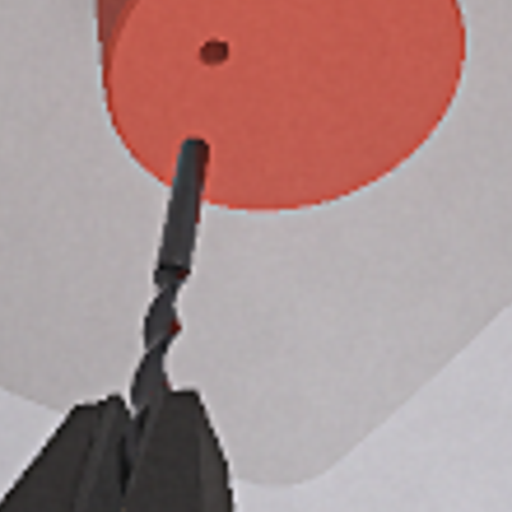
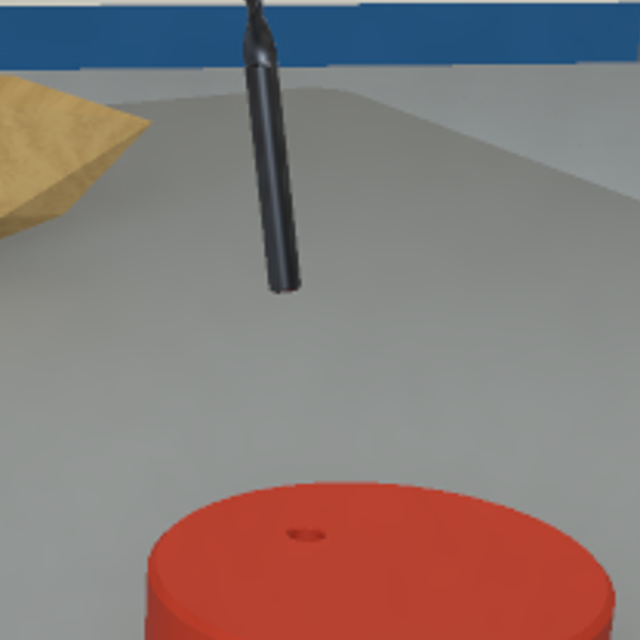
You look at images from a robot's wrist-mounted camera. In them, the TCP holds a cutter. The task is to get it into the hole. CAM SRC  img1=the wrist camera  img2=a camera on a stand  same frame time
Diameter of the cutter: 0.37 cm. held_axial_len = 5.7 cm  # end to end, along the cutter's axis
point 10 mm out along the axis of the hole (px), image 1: [224, 93]
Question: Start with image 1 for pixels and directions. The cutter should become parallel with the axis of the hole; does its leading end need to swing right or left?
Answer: left
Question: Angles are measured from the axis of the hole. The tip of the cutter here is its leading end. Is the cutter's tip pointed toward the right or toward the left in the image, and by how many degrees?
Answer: Toward the right, 11°
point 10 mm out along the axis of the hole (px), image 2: [311, 453]
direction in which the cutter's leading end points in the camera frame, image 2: [0.12, 0.96, 0.26]
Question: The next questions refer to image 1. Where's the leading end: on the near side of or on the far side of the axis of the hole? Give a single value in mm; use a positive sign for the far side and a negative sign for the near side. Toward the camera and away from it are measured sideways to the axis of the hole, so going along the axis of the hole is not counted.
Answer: -5.2
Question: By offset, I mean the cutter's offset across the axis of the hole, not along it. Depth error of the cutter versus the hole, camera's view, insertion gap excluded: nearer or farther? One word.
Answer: nearer
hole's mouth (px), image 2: [306, 533]
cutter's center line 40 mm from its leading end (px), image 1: [156, 362]
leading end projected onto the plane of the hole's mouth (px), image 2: [272, 511]
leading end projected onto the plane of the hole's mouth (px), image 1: [171, 29]
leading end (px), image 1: [195, 147]
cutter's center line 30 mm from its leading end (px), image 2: [256, 22]
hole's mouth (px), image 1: [214, 53]
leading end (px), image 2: [285, 290]
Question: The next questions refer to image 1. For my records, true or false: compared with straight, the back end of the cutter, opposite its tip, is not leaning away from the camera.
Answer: True
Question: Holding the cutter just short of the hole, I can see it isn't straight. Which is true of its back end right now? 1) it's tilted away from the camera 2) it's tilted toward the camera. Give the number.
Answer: 2
